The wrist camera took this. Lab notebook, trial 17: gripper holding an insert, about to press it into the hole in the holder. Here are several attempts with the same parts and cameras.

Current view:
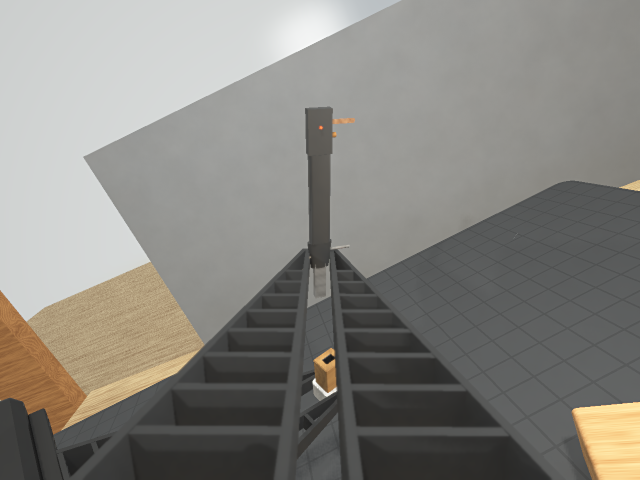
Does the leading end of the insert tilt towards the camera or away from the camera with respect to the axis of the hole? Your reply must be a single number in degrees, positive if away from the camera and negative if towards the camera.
-4
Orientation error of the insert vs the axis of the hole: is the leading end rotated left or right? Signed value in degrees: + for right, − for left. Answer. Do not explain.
-3
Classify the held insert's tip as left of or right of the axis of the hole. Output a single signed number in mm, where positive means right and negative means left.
-2.0
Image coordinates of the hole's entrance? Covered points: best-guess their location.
(328, 359)
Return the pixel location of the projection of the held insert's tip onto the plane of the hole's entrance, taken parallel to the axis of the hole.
(324, 359)
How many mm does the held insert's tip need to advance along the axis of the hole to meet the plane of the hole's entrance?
37.5 mm

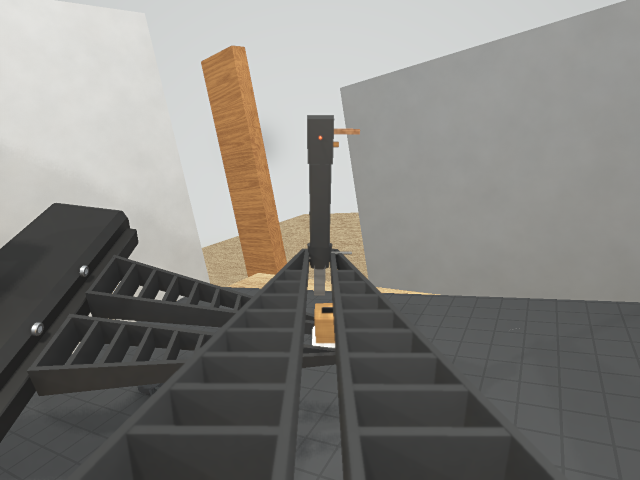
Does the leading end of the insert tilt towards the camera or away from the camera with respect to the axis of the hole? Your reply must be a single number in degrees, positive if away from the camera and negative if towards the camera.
2
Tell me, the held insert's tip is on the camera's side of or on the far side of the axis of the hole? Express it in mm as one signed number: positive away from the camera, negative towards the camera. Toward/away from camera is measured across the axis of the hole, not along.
3.1
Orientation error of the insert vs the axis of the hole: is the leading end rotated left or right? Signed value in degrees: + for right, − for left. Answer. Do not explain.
-2
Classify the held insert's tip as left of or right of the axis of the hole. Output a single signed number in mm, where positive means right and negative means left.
-3.3
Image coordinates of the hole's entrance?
(328, 310)
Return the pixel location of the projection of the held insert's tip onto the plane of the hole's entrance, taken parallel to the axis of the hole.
(320, 305)
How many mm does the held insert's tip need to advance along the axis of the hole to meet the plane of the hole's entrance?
6.8 mm

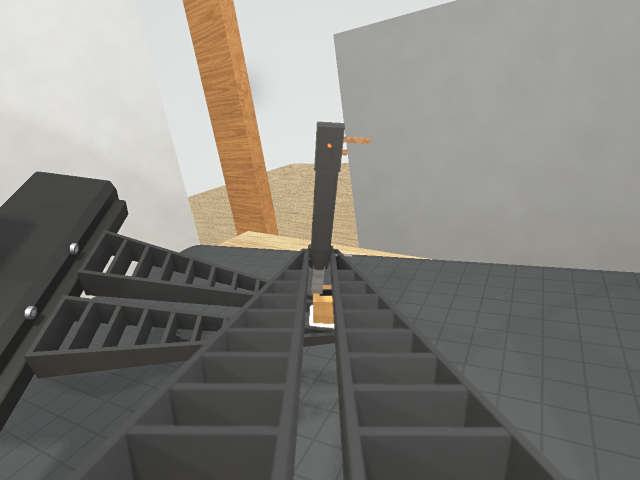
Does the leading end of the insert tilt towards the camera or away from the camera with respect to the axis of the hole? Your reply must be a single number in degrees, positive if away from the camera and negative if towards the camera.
-1
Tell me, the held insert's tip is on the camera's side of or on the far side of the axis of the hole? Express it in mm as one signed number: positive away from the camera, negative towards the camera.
0.3
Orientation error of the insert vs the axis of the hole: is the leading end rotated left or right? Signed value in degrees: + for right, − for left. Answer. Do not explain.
-3
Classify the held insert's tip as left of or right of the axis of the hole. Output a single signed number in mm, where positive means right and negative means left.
-3.9
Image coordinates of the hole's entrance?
(326, 292)
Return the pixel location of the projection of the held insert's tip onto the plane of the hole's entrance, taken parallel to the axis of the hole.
(316, 291)
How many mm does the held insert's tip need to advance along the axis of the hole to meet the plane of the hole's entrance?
0.3 mm

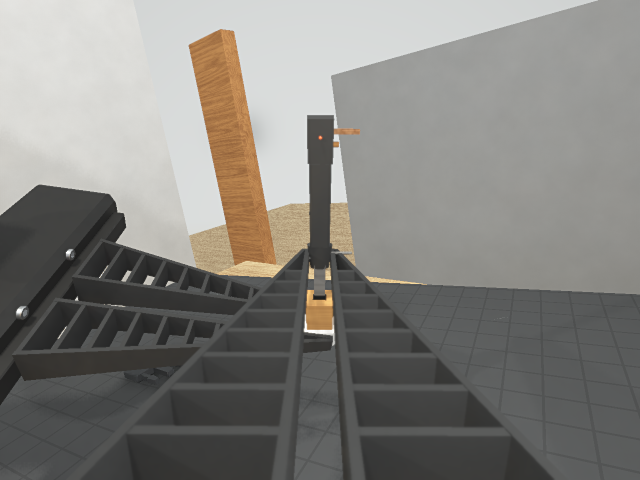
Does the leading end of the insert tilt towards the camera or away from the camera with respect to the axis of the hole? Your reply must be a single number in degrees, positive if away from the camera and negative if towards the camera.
0
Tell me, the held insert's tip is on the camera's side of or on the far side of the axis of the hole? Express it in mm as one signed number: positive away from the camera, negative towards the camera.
0.0
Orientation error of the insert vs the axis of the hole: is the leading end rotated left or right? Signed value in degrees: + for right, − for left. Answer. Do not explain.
0
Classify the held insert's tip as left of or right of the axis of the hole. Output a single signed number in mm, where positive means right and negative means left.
0.0
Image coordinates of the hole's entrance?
(319, 297)
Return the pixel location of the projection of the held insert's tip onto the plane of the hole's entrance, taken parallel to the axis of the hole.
(319, 297)
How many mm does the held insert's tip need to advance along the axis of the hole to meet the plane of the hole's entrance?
2.1 mm

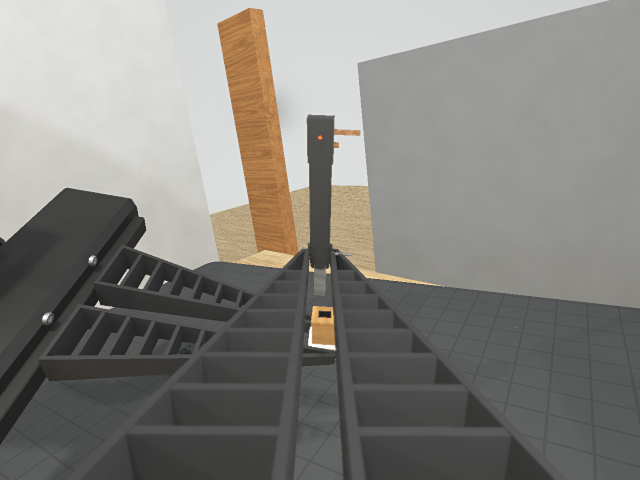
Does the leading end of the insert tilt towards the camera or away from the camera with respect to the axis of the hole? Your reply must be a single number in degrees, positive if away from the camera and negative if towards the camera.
-3
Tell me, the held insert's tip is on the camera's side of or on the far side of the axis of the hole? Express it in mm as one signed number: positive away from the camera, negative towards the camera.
1.2
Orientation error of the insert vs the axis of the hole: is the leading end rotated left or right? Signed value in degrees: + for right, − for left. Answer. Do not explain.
0
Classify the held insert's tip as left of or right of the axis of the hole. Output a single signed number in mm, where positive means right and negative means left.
-2.2
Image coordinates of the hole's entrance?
(324, 314)
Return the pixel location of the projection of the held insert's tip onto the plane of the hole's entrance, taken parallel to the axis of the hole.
(319, 312)
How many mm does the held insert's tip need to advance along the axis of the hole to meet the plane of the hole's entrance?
11.6 mm

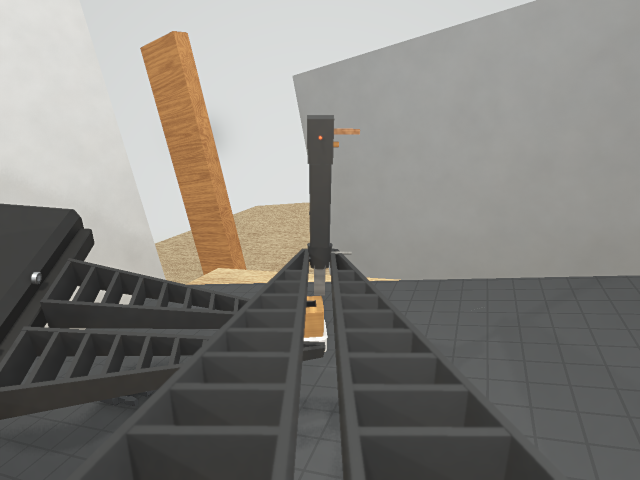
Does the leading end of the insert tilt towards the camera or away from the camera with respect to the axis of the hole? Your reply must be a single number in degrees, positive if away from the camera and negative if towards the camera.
0
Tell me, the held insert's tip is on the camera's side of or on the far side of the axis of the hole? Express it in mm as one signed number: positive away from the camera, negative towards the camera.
4.5
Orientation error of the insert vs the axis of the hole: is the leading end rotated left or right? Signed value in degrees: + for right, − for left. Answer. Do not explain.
0
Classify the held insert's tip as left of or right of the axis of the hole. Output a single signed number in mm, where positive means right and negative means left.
4.2
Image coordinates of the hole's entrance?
(309, 303)
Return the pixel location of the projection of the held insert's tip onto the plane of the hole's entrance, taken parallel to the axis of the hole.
(319, 295)
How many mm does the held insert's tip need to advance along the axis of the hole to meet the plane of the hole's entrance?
1.5 mm

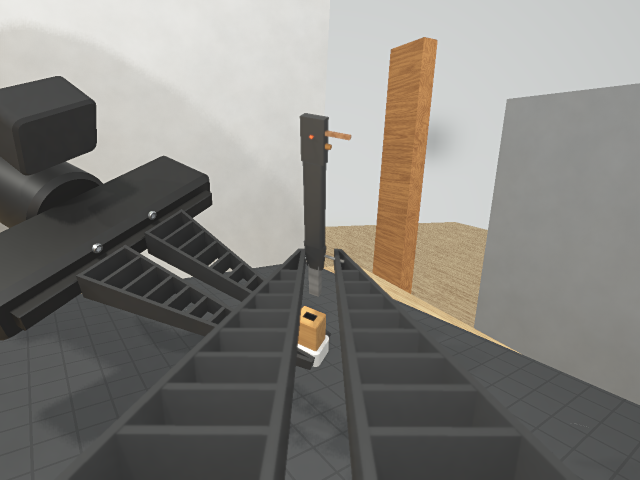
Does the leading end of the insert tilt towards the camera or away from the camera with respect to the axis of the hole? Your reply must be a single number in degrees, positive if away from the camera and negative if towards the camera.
0
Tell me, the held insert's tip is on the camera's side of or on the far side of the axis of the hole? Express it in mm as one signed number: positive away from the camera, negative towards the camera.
1.4
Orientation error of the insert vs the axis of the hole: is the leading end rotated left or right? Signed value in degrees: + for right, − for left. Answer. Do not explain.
0
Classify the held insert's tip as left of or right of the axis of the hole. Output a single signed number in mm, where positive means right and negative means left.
2.2
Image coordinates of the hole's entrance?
(310, 316)
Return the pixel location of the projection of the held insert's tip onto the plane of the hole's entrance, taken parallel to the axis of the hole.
(315, 313)
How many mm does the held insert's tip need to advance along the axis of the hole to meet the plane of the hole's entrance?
11.9 mm

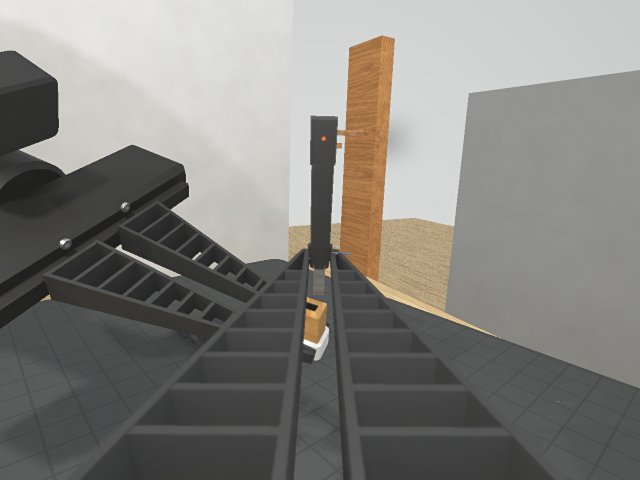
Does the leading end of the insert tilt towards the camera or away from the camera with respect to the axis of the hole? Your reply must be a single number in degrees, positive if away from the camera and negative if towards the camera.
1
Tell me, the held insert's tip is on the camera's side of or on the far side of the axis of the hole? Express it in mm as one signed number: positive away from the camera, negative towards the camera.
6.7
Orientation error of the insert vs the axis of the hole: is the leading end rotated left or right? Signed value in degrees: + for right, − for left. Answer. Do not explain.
1
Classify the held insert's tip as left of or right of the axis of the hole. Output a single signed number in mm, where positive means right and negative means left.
3.0
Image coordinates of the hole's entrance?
(310, 306)
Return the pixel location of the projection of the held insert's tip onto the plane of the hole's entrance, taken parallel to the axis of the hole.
(318, 295)
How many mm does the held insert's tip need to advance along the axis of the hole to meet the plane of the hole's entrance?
1.2 mm
